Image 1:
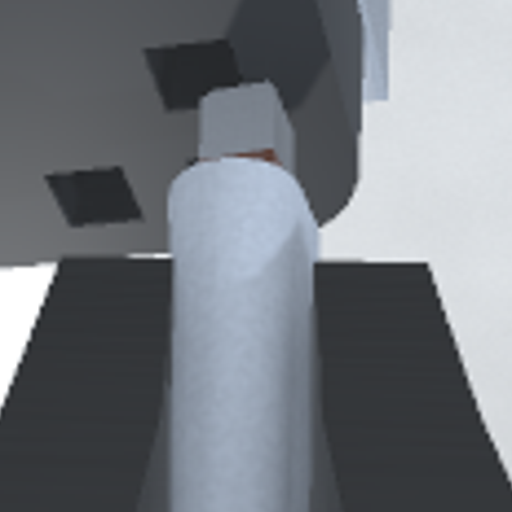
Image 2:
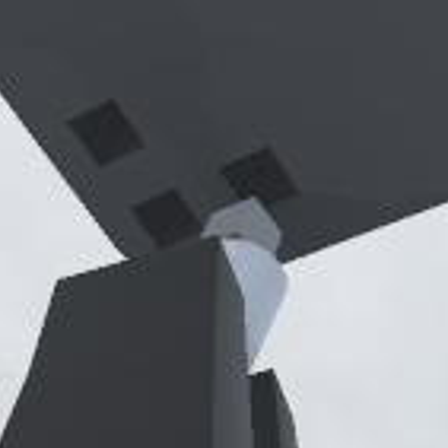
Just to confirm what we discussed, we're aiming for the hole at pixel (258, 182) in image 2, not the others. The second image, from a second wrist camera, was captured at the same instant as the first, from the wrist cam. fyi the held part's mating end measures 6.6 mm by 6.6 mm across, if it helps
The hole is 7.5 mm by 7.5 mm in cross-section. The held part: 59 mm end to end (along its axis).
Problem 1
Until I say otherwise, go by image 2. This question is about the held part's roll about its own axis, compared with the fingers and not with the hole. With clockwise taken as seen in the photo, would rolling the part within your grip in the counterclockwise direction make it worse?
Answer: Yes

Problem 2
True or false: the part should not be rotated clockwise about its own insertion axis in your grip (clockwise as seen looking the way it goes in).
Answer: False

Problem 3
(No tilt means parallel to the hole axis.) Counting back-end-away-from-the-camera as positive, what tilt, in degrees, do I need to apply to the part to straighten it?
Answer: -7 degrees

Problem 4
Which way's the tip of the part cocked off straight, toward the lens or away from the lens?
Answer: Toward

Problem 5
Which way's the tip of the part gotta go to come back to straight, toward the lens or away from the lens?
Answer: Away

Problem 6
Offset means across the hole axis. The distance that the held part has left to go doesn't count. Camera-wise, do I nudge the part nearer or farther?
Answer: nearer

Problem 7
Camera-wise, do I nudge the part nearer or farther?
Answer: nearer
